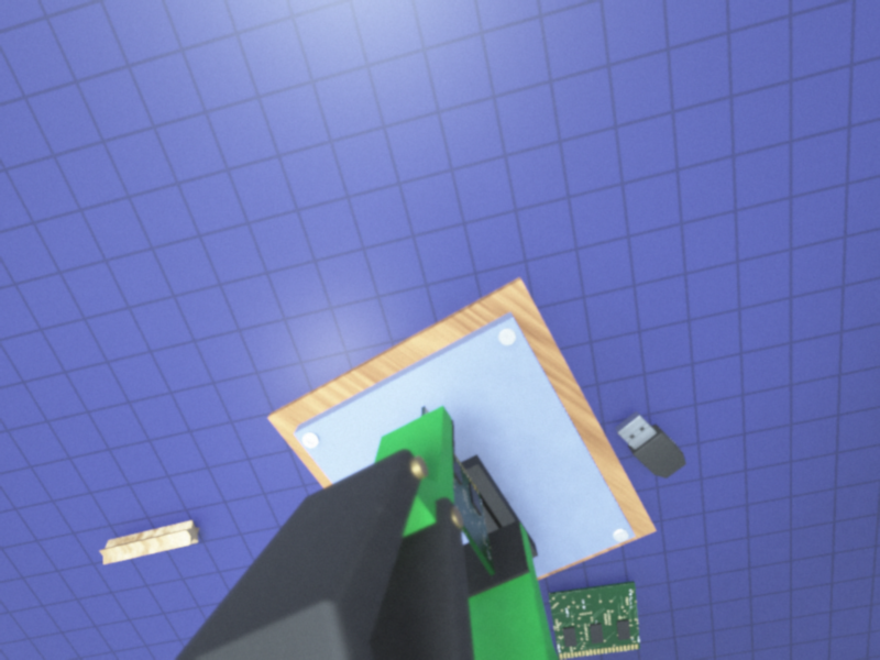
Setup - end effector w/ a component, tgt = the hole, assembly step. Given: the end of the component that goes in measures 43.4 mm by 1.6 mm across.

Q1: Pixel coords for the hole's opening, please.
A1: (494, 518)

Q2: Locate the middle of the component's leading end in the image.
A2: (450, 450)

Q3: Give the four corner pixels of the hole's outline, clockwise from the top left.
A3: (467, 483), (472, 480), (519, 551), (515, 553)

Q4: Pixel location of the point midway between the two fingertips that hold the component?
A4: (456, 486)

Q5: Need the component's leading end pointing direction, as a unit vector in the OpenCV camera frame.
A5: [-0.03, -0.21, 0.98]

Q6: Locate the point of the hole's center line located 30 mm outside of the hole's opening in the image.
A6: (502, 575)

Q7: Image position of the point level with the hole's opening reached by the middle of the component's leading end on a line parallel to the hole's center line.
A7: (450, 443)

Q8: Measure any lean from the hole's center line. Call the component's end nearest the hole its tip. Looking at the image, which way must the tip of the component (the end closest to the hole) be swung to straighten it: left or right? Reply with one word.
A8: right

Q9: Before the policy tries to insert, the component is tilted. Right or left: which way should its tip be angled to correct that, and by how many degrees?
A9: Right, 3 degrees

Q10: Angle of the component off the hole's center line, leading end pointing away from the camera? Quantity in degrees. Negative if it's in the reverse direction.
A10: 8

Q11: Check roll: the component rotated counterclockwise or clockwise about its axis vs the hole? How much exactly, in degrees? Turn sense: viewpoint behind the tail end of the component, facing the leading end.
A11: 0 deg

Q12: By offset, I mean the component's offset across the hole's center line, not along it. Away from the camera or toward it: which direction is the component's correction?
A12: Away from the camera.

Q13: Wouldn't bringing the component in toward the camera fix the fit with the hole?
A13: No

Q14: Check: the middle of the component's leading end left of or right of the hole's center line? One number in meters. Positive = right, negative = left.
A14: -0.0156

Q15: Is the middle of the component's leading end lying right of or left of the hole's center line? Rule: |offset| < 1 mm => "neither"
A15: left

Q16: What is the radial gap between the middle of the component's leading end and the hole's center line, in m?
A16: 0.0425
